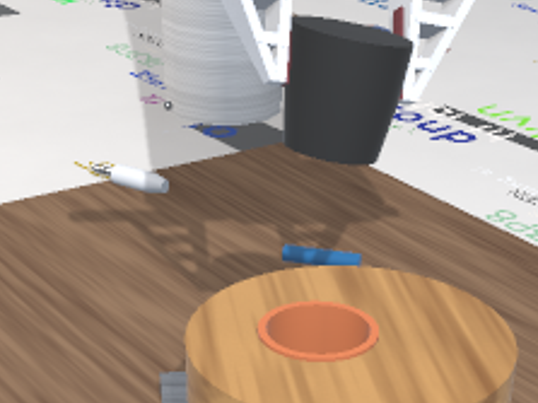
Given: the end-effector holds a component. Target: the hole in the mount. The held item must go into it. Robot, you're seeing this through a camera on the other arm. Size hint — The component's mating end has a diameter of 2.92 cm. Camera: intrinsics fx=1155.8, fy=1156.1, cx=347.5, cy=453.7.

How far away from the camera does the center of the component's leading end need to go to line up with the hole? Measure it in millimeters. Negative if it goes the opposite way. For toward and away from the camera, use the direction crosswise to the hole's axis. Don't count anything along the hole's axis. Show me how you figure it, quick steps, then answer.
Bottom at (330, 150), hole at (318, 328)
Gap along the axis ≈ 53.4 mm
Pushed straight in, it lands at (323, 334)
Its miss has a component of 6.2 px toward the camera
Scale that way ≈ 1.67 px/mm
Offset = 6.2 / 1.67 = 3.7 mm
Answer: 3.7
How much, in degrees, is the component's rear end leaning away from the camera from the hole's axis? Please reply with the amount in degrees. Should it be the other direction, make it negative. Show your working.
If it were straight, the component would be seen about 71° from end-on
It's seen about 77° from end-on
Its rear end leans 77 - 71 = 6° away from the camera, so its bottom points toward the camera
Answer: 6
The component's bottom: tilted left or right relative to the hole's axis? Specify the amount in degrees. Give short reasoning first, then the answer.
Bottom at (330, 150)
20 mm back along its center line: (345, 70)
If it were straight, that would be at (333, 71)
The difference has a component of 12.3 px right
At about 4.04 px/mm, that's 12.3 / 4.04 = 3.0 mm
Its rear end leans asin(3.0 / 20) = 9° that way, so its bottom points left
Answer: left, 9 degrees
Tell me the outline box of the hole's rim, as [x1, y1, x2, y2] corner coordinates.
[265, 304, 370, 354]
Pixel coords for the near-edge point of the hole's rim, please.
(317, 354)
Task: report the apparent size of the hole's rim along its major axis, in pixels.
105 px
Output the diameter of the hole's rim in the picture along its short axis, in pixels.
49 px
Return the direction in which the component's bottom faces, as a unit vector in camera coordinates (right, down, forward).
[-0.19, 0.87, 0.46]
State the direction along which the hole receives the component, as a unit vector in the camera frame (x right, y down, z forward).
[-0.04, 0.83, 0.56]
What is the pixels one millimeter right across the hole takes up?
3.5
